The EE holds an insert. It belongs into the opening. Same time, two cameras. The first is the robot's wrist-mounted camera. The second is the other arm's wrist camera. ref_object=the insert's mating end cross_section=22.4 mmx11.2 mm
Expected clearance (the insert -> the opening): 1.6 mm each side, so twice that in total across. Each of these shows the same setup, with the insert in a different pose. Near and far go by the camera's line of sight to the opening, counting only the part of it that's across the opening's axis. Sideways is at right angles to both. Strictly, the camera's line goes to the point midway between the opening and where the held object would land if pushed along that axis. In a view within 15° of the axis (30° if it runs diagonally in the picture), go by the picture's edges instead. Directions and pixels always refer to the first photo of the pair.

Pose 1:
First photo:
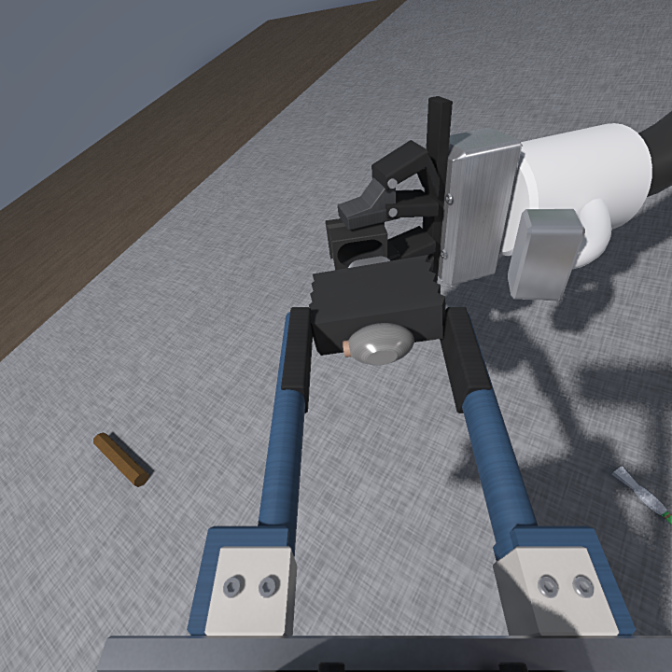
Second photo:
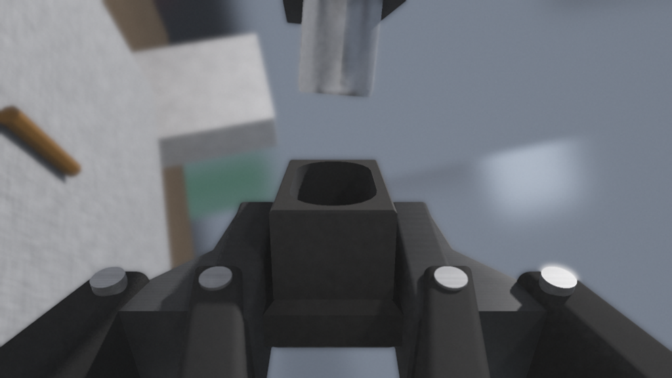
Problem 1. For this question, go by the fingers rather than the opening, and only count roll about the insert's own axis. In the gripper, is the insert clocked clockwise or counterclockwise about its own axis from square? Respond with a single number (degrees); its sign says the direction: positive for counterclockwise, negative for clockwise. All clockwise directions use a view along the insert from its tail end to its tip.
+10
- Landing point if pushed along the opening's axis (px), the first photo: (365, 252)
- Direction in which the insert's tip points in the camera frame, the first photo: [0.00, -0.60, 0.80]
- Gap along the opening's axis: 15 mm

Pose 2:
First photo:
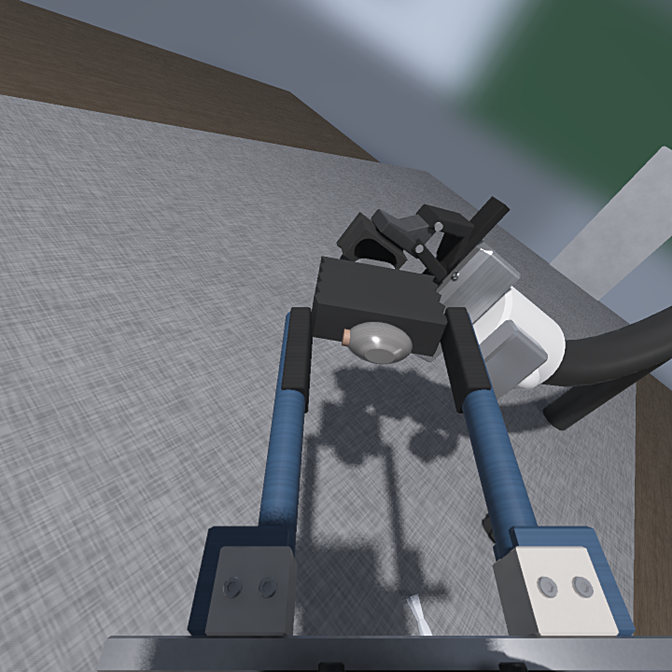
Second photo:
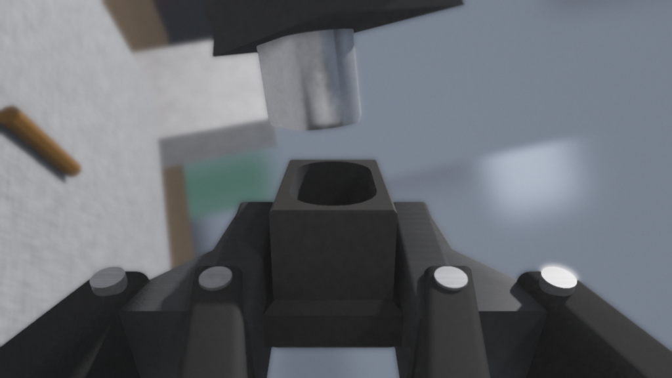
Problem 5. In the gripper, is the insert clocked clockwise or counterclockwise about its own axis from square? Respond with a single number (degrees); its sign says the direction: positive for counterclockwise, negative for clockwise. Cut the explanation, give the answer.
-10
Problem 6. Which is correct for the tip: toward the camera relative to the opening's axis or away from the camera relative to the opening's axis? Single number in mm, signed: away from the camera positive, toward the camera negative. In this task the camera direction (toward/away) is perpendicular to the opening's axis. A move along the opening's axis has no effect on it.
+1
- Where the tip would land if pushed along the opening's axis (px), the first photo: (370, 262)
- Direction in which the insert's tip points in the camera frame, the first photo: [0.04, -0.58, 0.81]
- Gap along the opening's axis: 10 mm

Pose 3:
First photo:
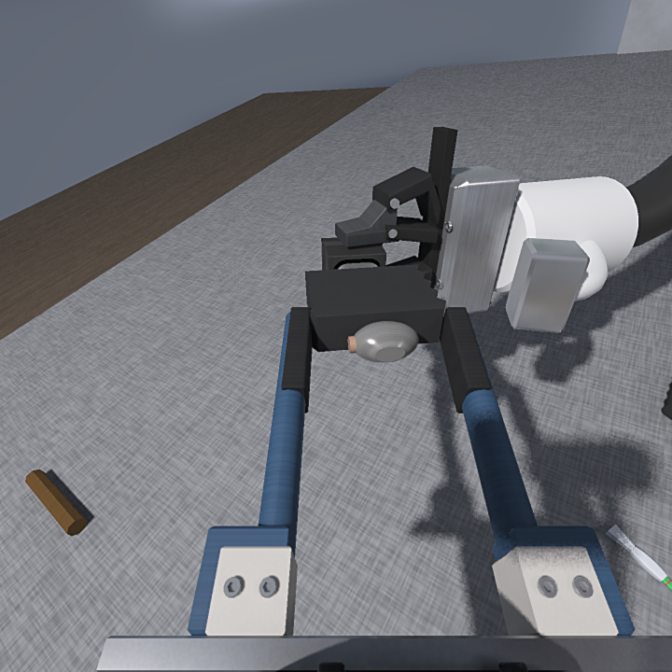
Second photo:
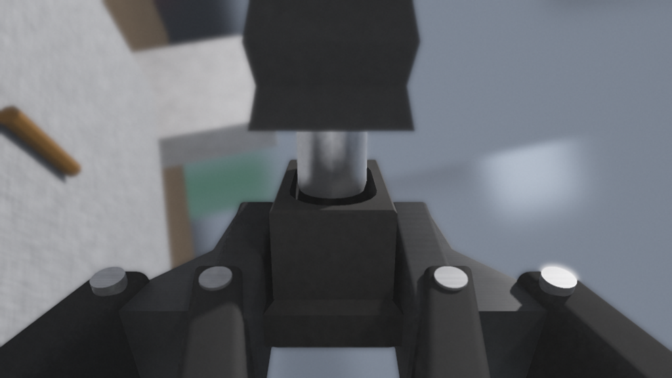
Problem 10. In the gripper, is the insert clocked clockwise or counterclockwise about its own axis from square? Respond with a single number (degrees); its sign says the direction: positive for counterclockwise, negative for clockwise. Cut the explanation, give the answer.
0
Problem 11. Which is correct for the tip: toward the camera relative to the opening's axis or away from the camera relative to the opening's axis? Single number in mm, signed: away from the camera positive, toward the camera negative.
0
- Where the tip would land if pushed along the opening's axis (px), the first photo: (357, 272)
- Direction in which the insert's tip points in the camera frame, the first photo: [-0.13, -0.55, 0.82]
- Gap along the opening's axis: 0 mm

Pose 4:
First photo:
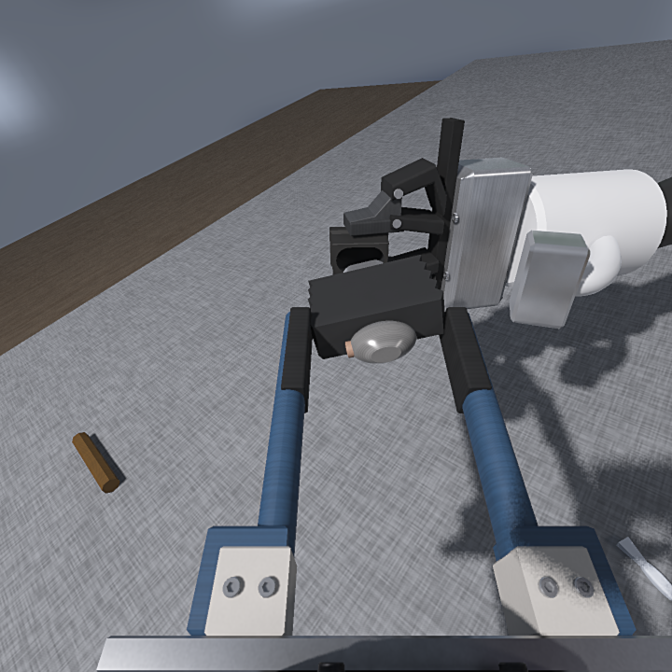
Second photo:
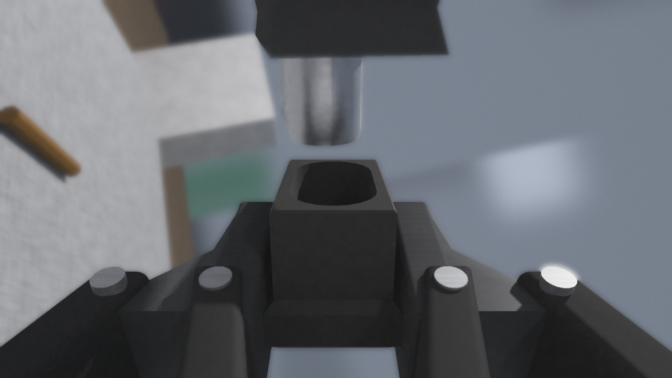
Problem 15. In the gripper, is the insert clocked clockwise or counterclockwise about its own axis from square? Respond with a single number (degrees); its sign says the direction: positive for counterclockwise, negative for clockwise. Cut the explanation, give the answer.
+13
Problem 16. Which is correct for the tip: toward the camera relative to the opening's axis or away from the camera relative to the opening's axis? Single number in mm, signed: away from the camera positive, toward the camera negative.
+3
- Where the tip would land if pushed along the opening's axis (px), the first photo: (363, 264)
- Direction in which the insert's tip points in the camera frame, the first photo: [-0.06, -0.56, 0.83]
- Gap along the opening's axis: 9 mm

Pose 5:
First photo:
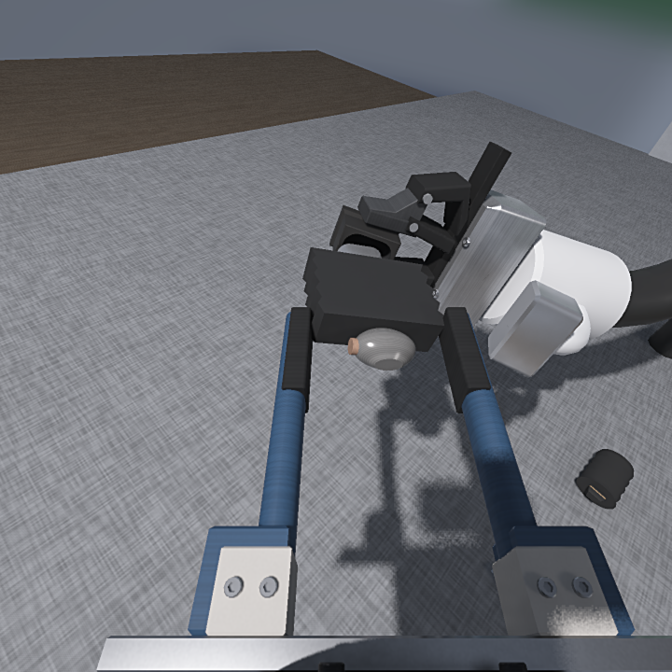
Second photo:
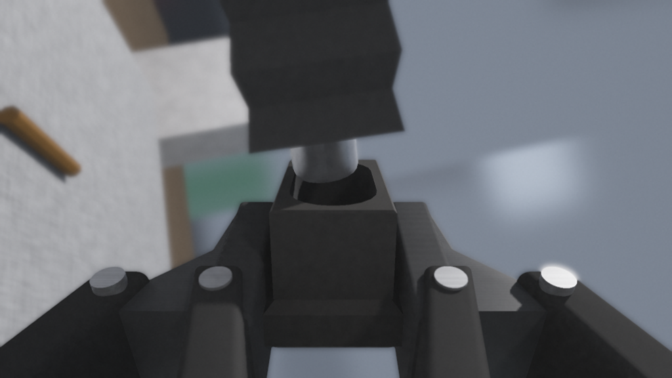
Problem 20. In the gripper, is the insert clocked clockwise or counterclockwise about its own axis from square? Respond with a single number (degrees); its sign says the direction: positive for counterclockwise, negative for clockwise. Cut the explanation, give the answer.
-15
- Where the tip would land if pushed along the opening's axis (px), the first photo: (358, 251)
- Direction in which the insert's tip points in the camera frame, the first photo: [-0.13, -0.72, 0.68]
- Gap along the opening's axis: 3 mm
